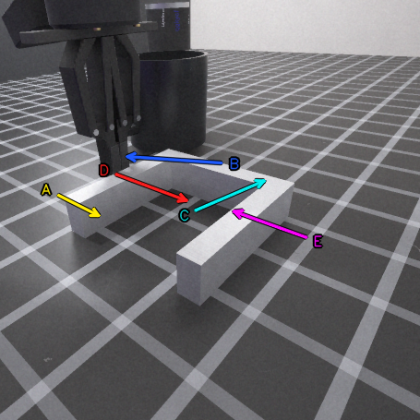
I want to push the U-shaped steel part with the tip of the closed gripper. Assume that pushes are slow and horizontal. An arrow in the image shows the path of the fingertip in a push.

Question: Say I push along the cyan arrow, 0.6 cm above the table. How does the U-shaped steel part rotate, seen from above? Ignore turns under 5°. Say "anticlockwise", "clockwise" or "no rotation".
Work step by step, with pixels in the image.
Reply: The push goes from [195, 210] to [263, 180].
In the image, it goes mostly right.
The center of mass is at [191, 200]. Projected to the push's height, it's at [191, 209].
The push's line passes through the center of mass.
Pushing right, through the center of mass, slides it with almost no turn.
Answer: no rotation
